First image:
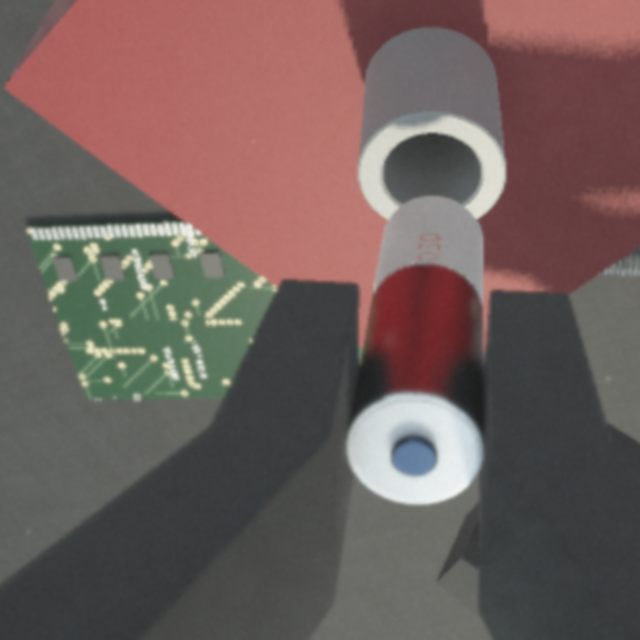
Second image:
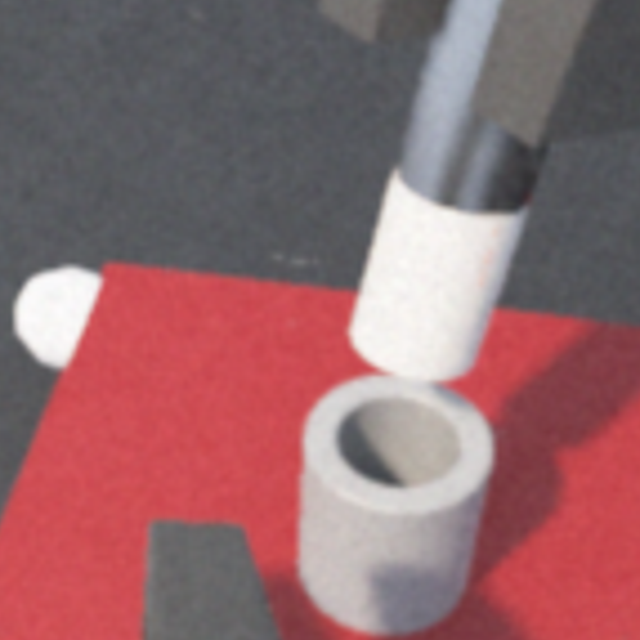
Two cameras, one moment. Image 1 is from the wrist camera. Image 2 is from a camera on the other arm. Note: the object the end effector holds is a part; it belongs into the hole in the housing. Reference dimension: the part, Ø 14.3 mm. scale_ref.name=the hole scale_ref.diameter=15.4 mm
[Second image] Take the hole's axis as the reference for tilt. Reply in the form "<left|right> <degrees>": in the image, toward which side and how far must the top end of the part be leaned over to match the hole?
left 7.9

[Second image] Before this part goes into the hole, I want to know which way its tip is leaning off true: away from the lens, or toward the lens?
Toward the lens

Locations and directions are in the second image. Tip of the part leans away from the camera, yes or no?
No

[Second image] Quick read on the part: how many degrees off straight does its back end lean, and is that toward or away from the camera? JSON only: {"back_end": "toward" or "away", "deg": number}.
{"back_end": "away", "deg": 11.7}
